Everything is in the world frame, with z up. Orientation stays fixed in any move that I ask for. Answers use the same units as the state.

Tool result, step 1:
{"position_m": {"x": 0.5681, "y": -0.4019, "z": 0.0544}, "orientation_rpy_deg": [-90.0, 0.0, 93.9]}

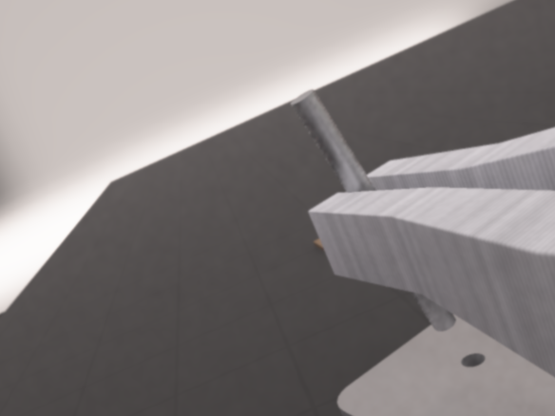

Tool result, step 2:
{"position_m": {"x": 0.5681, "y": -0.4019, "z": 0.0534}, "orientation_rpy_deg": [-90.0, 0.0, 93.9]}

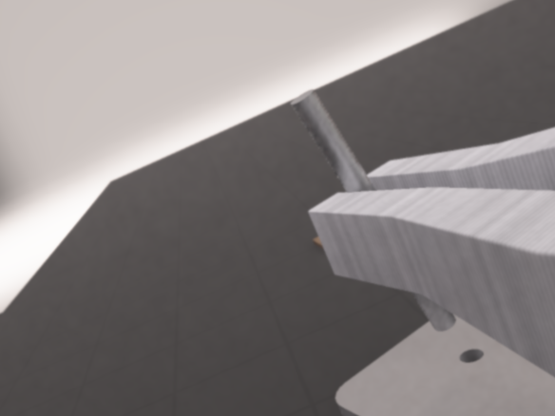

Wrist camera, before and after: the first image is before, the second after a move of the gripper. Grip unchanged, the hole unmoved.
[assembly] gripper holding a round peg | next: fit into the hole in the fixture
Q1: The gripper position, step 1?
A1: {"x": 0.5681, "y": -0.4019, "z": 0.0544}
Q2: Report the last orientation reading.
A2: [-90.0, 0.0, 93.9]
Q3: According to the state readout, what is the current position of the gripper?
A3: {"x": 0.5681, "y": -0.4019, "z": 0.0534}
